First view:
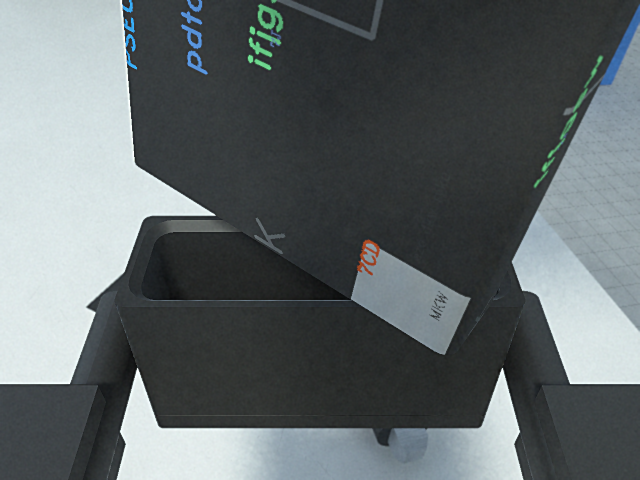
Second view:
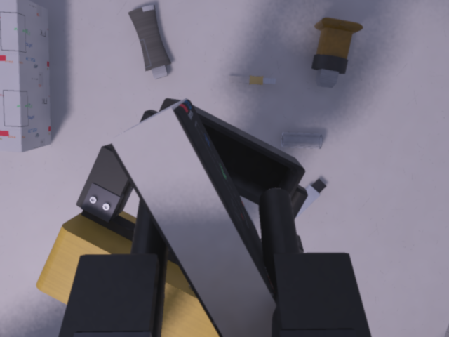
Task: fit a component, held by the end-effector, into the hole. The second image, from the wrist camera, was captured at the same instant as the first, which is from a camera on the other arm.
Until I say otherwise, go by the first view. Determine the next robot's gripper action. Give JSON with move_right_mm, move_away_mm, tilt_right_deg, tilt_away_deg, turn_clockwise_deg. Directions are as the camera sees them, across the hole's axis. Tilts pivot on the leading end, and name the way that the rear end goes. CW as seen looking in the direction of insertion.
{"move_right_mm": 3.7, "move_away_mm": 8.0, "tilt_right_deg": -8, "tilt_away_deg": 0, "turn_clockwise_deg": -36}
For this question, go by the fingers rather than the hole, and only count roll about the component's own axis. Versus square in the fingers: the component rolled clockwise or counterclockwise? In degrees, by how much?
27° counterclockwise
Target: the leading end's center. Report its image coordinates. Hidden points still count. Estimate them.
(300, 226)
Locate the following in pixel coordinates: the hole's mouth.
(320, 257)
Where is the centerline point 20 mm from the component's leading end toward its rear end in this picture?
(315, 128)
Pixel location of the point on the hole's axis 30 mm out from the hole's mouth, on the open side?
(320, 131)
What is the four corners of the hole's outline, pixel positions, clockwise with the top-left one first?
(156, 225), (483, 225), (505, 293), (134, 293)
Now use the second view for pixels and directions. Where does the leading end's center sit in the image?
(206, 172)
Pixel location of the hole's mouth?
(223, 157)
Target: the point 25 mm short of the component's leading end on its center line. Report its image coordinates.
(207, 185)
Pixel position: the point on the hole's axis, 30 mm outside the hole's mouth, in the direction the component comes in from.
(218, 165)
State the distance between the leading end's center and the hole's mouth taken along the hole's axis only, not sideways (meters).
0.0153
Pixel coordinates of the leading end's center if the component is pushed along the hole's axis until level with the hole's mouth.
(210, 168)
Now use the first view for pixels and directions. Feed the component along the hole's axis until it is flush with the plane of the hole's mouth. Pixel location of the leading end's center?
(301, 285)
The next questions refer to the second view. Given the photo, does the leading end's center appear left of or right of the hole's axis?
left
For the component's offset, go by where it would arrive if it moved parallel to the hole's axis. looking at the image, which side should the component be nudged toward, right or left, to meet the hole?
right
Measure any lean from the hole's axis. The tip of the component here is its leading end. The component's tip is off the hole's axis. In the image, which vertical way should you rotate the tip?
Down
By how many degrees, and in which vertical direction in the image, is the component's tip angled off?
3° up
